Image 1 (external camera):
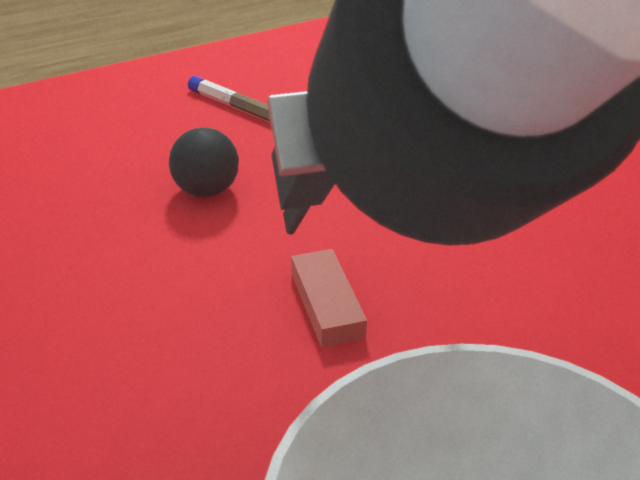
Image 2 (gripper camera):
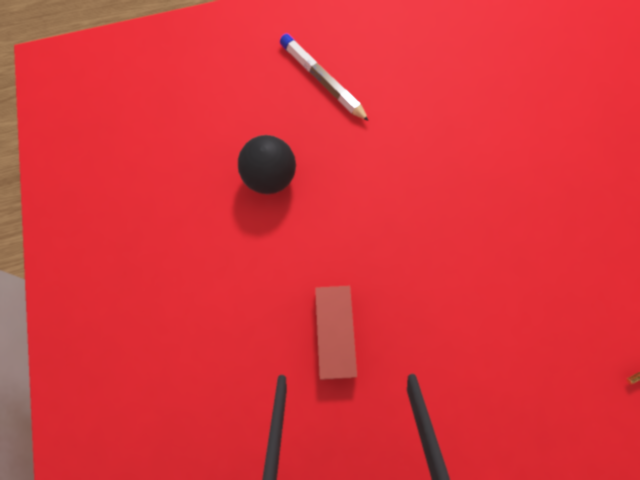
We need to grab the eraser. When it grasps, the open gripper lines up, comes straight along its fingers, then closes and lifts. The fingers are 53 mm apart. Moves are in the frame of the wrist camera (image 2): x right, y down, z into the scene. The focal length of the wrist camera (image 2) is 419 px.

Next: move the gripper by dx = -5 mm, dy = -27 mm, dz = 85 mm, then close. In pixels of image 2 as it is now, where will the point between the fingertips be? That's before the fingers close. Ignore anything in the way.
(330, 295)

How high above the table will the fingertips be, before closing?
10 mm

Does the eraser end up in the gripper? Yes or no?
Yes

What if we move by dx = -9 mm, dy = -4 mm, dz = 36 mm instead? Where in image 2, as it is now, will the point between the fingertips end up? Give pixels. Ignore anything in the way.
(325, 352)

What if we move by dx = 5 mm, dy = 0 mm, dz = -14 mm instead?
(361, 394)

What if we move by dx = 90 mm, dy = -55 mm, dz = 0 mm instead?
(549, 259)
